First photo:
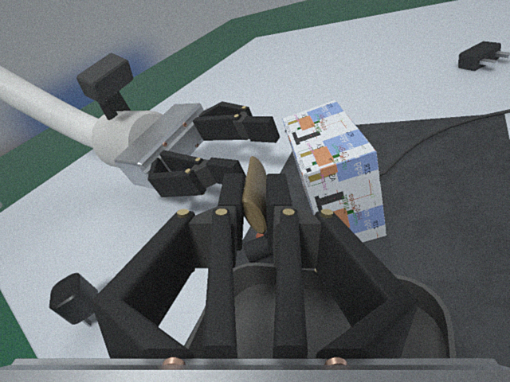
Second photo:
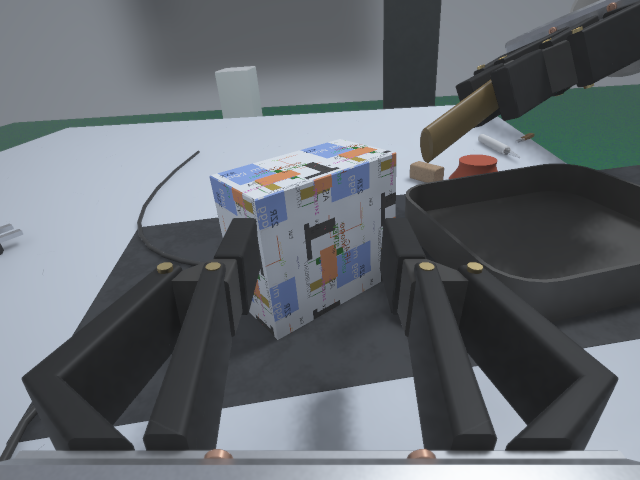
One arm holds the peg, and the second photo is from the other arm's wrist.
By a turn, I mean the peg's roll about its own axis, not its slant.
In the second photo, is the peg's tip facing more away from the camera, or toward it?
Toward

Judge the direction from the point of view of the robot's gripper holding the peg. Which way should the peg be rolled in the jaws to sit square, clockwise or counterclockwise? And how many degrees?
Clockwise, 27.7°
